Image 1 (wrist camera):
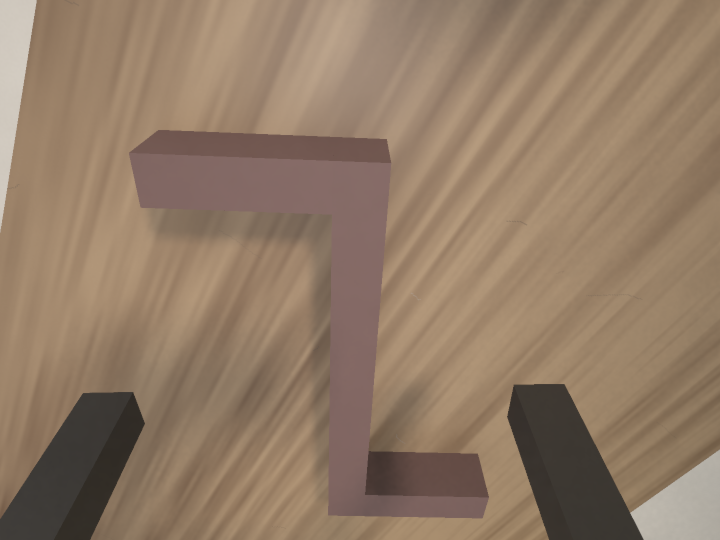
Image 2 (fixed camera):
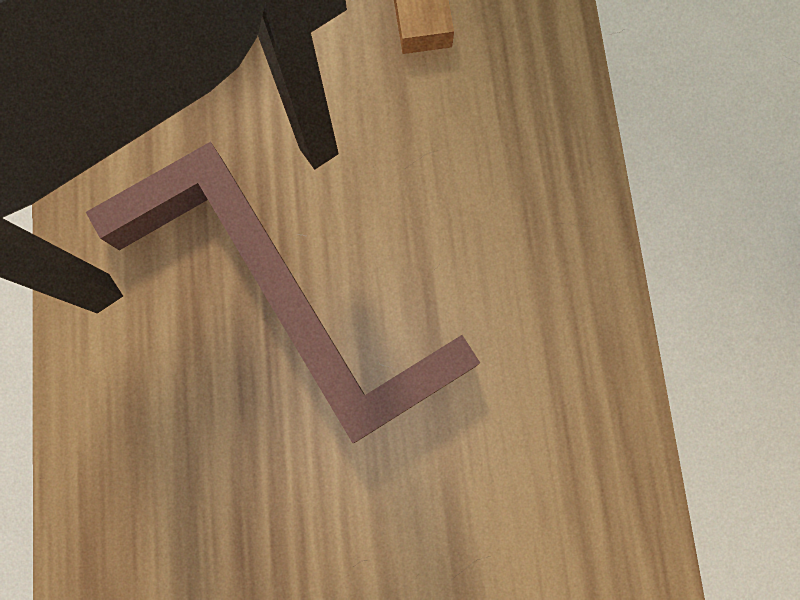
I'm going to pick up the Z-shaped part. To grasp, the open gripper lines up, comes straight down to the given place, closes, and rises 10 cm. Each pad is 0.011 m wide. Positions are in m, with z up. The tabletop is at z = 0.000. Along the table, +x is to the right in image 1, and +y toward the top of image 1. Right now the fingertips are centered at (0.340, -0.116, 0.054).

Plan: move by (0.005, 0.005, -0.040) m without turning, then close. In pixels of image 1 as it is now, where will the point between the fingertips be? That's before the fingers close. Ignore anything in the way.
(346, 292)

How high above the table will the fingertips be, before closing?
0.014 m

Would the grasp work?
Yes.
